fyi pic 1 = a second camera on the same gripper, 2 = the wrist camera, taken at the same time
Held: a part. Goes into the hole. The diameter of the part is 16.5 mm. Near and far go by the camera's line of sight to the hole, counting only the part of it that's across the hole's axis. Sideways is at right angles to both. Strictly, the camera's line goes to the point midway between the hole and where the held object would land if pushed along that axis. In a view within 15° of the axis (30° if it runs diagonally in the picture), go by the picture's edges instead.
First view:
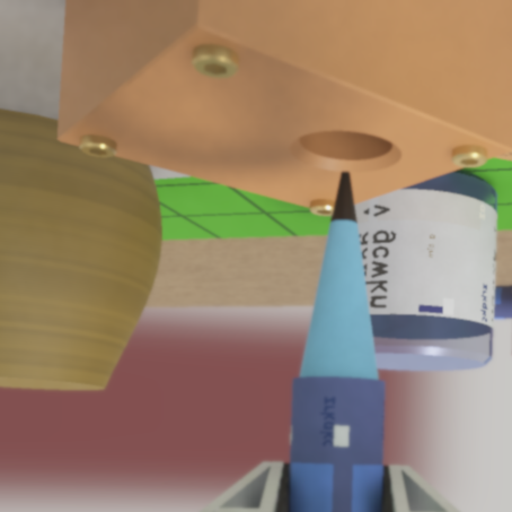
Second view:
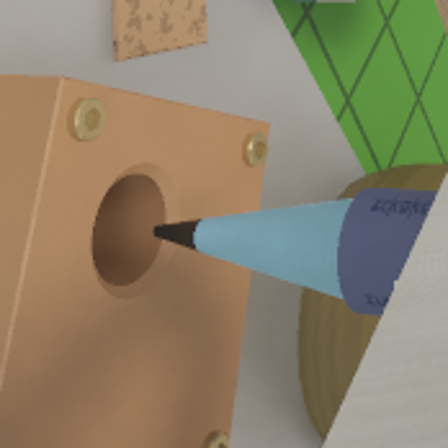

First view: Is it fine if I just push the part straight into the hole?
Yes. It's lined up and straight, so slide it straight in.
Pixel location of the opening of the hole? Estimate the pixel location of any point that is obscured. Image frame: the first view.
[345, 152]
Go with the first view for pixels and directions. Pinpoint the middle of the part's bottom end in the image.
[345, 172]
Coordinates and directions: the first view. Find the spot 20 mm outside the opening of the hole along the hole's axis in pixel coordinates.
[341, 262]
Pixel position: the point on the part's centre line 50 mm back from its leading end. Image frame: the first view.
[336, 450]
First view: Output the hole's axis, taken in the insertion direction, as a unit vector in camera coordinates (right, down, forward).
[0.04, -1.00, 0.05]
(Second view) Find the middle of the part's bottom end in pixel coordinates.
[156, 231]
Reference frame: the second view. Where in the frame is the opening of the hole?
[138, 229]
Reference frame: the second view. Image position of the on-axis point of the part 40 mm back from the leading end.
[382, 250]
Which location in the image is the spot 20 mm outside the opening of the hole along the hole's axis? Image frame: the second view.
[243, 239]
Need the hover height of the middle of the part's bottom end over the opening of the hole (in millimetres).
3.6 mm
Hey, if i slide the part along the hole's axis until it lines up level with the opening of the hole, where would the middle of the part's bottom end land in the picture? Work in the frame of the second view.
[138, 229]
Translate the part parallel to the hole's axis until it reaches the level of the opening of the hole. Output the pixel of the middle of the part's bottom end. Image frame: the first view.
[346, 152]
